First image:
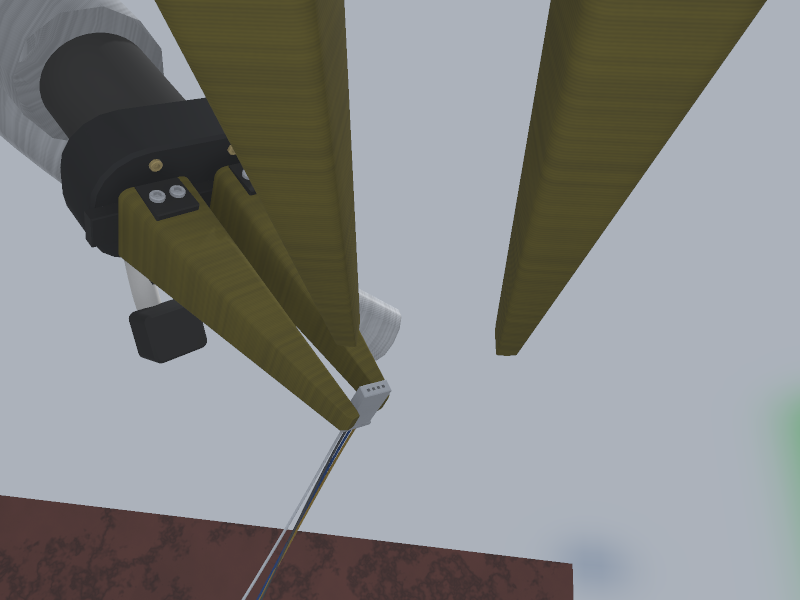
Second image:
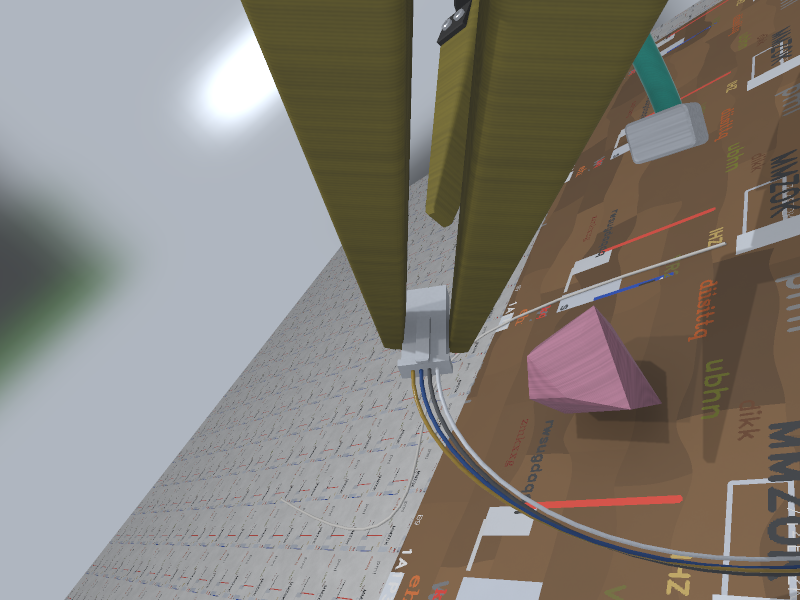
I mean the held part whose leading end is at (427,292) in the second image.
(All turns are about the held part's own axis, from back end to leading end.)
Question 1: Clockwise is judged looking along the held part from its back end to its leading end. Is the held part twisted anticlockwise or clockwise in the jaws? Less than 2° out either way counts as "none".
anticlockwise
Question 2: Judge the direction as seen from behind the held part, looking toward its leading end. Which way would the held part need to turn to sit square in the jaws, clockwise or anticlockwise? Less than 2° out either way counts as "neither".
clockwise
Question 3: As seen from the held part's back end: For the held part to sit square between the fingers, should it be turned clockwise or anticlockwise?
clockwise
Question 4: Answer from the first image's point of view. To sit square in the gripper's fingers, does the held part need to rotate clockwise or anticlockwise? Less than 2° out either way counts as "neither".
anticlockwise
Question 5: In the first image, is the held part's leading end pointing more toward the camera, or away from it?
toward
